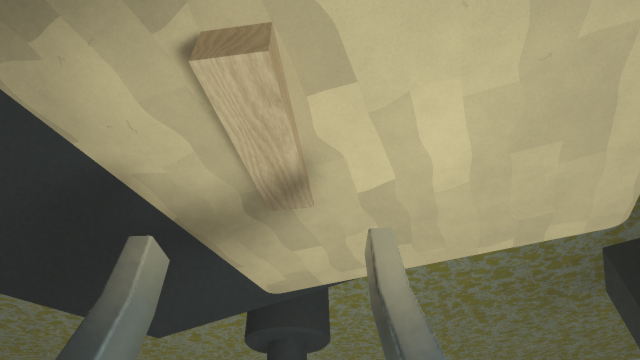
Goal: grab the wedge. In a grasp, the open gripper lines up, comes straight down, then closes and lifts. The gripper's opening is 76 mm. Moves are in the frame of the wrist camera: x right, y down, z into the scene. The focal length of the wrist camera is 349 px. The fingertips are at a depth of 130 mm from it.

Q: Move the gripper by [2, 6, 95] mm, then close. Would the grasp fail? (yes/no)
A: yes
